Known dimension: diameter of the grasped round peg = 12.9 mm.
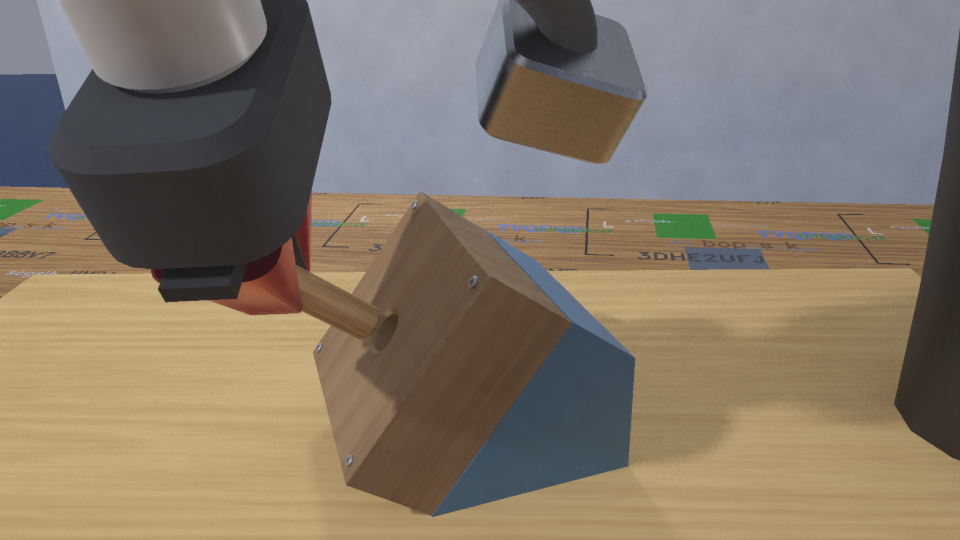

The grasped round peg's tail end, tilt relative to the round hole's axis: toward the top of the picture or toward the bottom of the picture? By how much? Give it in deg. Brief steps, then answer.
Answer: Tip at (371, 325)
20 mm back along its center line: (325, 301)
If it were straight, that would be at (323, 301)
The difference has a component of 1.1 px toward the top of the picture
At about 2.94 px/mm, that's 1.1 / 2.94 = 0.4 mm
Its tail end leans asin(0.4 / 20) = 1° that way, so its tip points toward the bottom of the picture
So: 1 deg up
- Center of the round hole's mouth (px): (383, 330)
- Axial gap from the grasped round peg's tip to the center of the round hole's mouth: 5.3 mm
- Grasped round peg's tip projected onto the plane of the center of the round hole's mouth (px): (383, 330)
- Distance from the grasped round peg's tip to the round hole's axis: 0.0 mm
